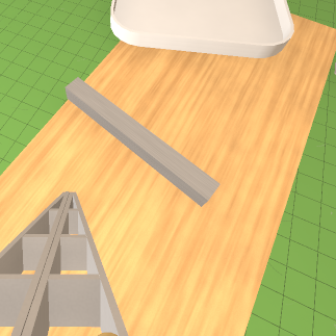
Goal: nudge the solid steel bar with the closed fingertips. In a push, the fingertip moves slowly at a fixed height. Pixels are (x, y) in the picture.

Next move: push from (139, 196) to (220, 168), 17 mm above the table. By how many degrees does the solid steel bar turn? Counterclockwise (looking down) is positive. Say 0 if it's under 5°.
18

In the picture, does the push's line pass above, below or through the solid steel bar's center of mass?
Below it

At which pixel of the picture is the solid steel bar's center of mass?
(133, 135)

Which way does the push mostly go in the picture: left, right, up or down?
right
